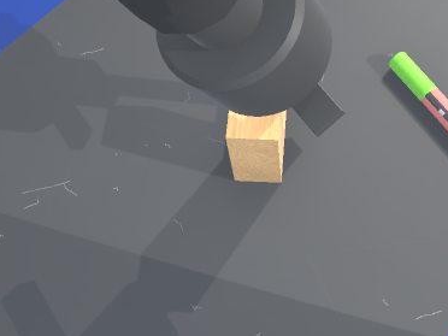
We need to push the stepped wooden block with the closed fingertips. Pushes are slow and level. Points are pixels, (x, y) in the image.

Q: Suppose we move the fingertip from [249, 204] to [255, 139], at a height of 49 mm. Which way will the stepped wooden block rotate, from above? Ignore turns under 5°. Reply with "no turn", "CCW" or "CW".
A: no turn
